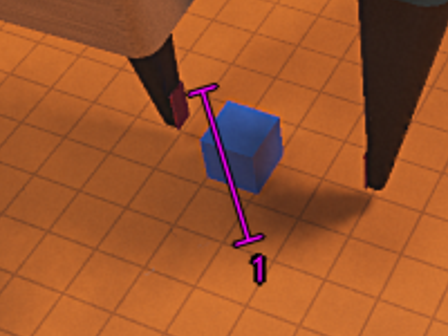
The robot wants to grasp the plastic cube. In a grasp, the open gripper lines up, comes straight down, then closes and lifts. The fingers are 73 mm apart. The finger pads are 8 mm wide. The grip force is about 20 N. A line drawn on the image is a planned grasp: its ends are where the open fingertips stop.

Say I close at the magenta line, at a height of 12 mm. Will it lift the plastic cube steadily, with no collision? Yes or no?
No
